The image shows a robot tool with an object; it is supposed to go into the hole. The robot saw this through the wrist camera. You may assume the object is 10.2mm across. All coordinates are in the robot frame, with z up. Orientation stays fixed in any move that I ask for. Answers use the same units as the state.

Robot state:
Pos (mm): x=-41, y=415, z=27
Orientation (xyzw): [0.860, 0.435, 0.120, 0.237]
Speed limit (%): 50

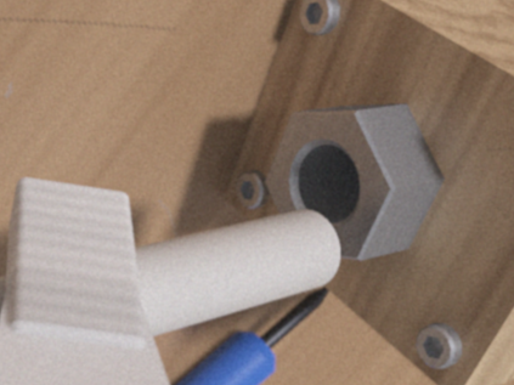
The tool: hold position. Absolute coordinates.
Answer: x=-41, y=415, z=27
